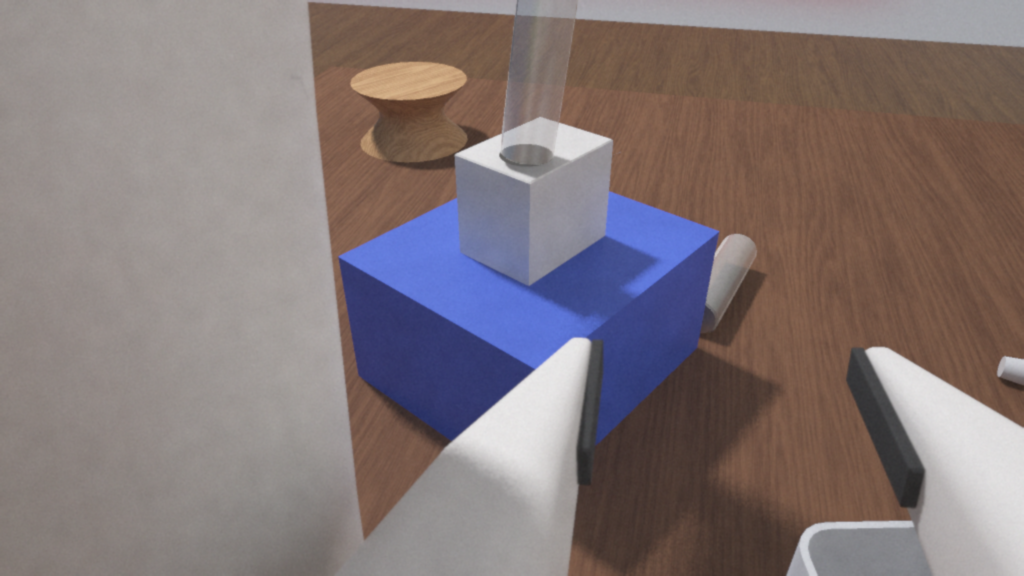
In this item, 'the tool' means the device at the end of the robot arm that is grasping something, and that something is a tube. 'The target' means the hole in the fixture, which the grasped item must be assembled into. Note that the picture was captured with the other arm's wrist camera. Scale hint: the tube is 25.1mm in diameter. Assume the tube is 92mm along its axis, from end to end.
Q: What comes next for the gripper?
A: Tilt the tube's rear end 7° to the left, pivoting on its leading end. Move the tube 6.1 mm away from the viewer. Then slide it straight in.
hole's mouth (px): (526, 154)
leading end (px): (526, 155)
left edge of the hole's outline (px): (498, 154)
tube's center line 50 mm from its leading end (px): (541, 45)
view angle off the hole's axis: 66°
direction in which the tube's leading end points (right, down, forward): [-0.11, 0.83, 0.55]
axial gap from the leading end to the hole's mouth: 2.6 mm
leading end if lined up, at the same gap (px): (526, 149)
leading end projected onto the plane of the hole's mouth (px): (526, 160)
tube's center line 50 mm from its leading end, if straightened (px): (527, 45)
